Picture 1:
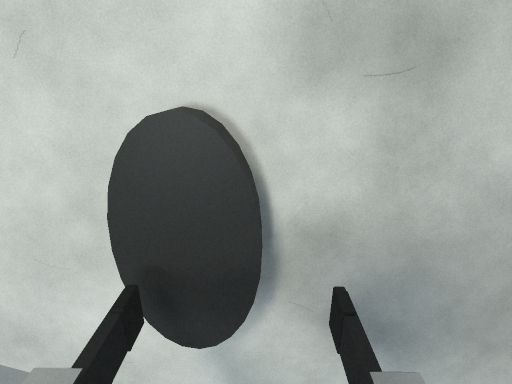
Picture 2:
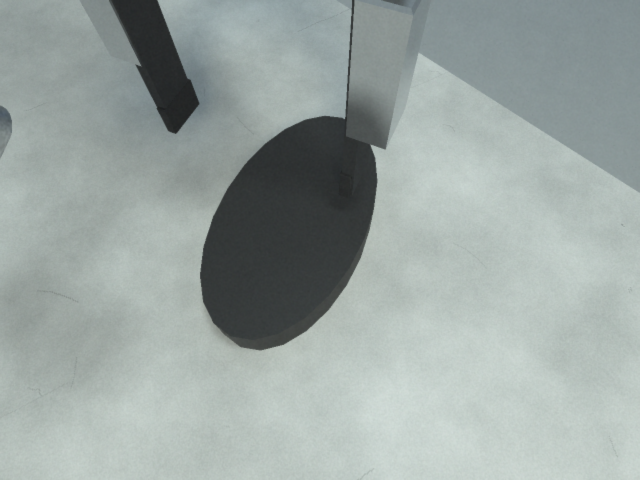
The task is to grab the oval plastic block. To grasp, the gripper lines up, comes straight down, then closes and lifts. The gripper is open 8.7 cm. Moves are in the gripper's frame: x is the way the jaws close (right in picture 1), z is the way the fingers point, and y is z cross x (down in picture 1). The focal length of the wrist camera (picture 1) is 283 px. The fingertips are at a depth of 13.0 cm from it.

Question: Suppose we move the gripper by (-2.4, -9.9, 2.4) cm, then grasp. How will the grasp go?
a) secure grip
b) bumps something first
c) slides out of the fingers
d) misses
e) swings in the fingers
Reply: d

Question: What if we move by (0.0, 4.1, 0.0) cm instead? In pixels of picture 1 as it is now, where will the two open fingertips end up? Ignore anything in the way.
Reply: (152, 368) and (322, 370)
